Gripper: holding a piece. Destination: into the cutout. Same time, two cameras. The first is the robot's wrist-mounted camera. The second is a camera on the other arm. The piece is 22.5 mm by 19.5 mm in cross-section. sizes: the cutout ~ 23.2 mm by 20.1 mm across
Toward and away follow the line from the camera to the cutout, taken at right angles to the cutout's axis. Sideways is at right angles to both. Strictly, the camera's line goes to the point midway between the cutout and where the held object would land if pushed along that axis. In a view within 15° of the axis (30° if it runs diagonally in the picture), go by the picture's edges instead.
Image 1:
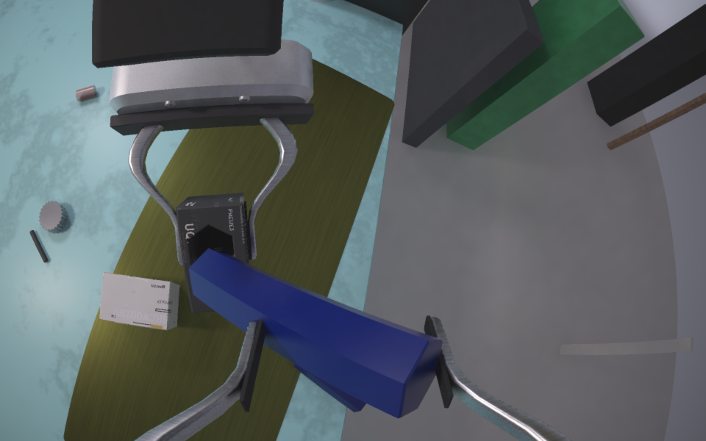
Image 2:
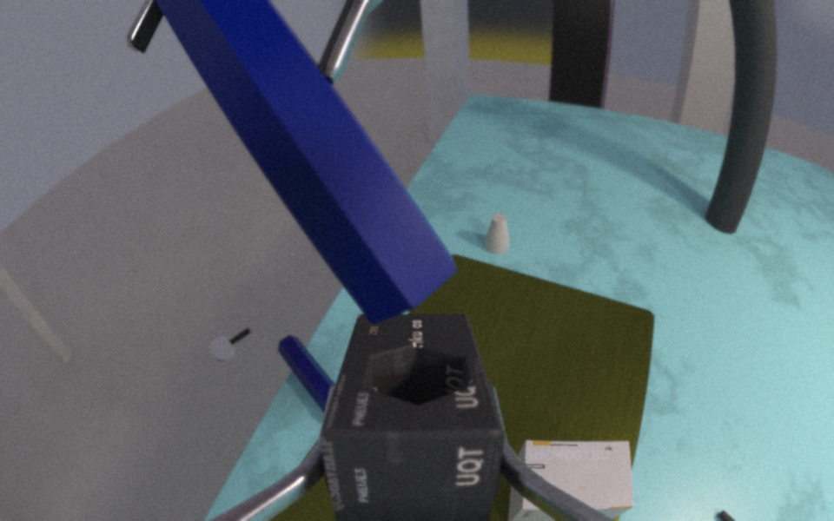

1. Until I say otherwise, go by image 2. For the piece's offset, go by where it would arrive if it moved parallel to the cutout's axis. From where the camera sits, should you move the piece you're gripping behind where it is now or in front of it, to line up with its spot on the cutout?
In front
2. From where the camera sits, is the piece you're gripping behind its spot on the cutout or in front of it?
Behind
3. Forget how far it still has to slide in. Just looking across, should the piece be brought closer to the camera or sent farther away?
closer
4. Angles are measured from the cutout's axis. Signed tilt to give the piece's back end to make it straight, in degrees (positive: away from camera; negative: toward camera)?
-2°
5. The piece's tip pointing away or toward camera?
toward
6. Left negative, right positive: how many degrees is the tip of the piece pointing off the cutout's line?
34°
